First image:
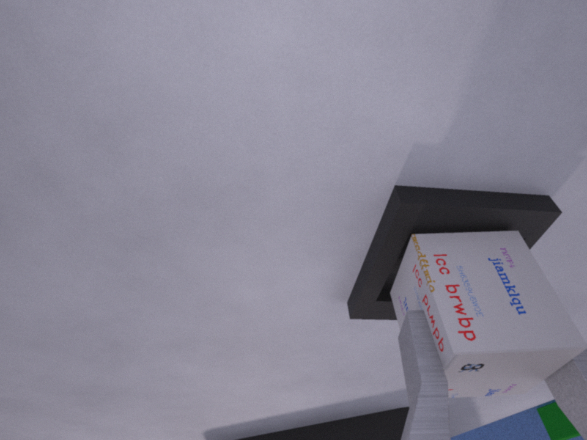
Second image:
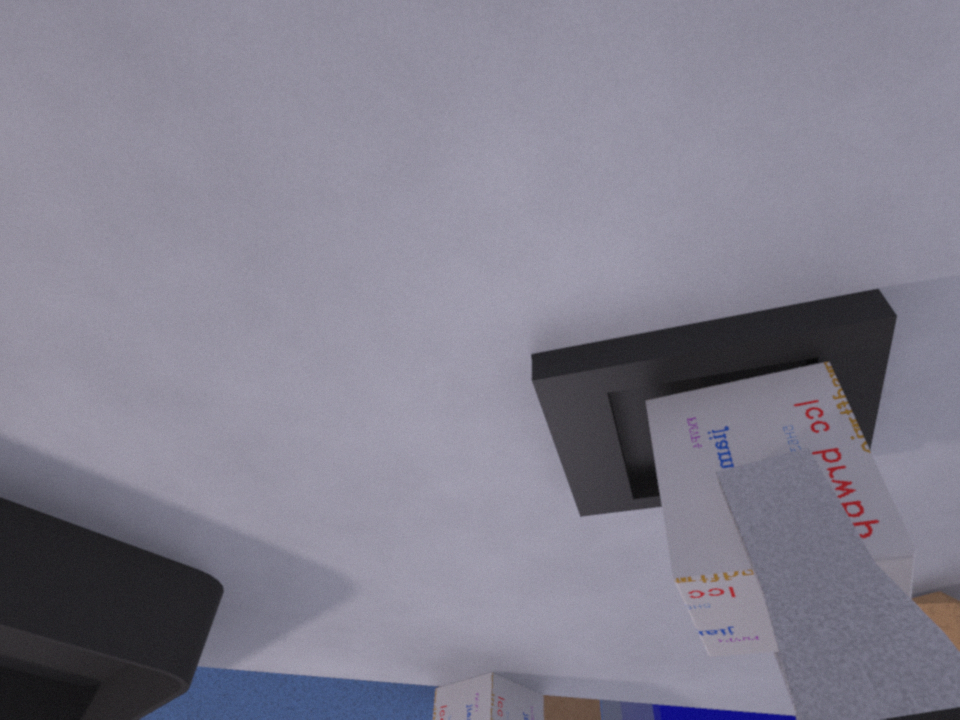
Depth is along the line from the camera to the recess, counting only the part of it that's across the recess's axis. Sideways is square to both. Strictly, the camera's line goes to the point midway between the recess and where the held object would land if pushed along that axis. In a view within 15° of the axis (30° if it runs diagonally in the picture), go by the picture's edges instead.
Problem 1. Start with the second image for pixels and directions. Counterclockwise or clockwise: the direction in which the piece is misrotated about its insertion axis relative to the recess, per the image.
counterclockwise
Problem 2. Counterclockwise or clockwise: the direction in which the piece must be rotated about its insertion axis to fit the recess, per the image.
clockwise
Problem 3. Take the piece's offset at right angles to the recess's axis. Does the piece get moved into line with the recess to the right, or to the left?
left
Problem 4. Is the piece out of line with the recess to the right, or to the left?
right
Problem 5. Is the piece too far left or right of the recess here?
right
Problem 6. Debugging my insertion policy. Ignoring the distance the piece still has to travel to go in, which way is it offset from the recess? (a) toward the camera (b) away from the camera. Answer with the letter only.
a
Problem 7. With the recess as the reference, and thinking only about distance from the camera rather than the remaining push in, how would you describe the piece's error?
Closer to the camera than the target
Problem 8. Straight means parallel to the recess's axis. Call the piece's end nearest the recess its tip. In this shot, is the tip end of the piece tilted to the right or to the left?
It's tilted to the right.
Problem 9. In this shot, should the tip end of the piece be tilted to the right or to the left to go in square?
It should be tilted to the left.
